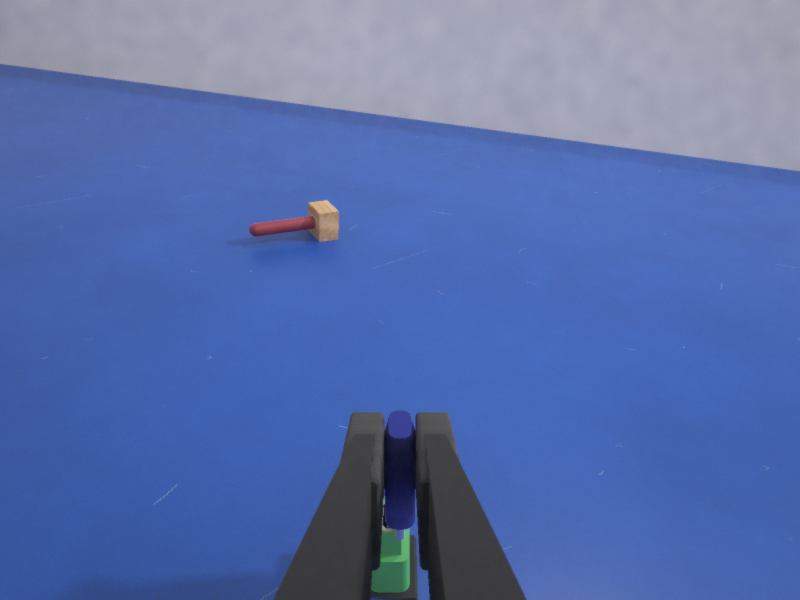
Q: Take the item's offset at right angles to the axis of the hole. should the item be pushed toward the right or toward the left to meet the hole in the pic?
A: toward the left
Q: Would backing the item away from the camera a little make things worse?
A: No
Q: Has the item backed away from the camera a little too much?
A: No
